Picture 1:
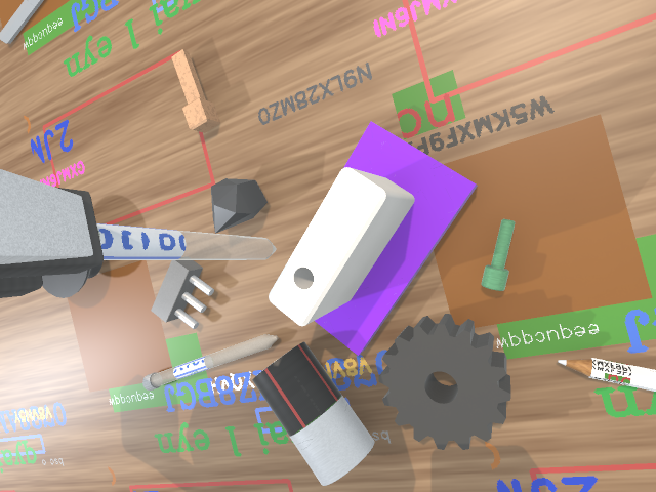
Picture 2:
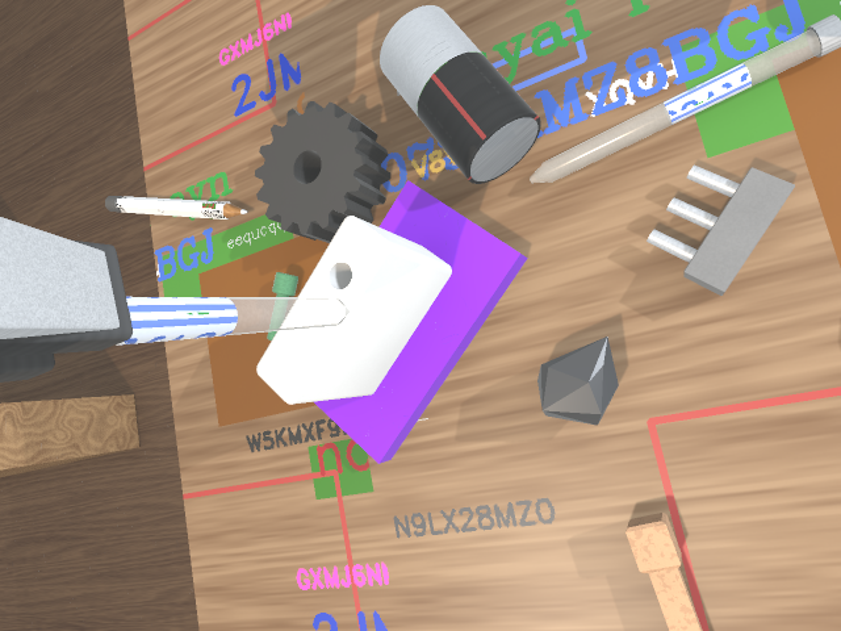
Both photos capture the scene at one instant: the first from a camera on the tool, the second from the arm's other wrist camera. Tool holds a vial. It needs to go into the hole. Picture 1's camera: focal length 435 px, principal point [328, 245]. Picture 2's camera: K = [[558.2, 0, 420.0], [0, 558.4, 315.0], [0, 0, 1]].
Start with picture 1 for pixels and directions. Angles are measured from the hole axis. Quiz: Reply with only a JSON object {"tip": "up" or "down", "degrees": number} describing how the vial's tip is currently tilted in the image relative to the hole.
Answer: {"tip": "down", "degrees": 5.9}
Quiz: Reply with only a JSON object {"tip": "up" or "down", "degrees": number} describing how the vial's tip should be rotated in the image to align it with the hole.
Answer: {"tip": "up", "degrees": 5.9}
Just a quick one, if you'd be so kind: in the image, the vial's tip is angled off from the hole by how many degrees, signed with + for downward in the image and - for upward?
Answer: +5.9°
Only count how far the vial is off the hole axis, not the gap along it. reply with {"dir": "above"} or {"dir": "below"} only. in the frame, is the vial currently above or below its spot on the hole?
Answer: {"dir": "above"}
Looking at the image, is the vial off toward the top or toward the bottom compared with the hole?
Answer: It's off toward the top of the image.
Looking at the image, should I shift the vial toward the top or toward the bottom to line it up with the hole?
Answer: Shift it toward the bottom of the image.
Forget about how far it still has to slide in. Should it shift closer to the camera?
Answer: Yes
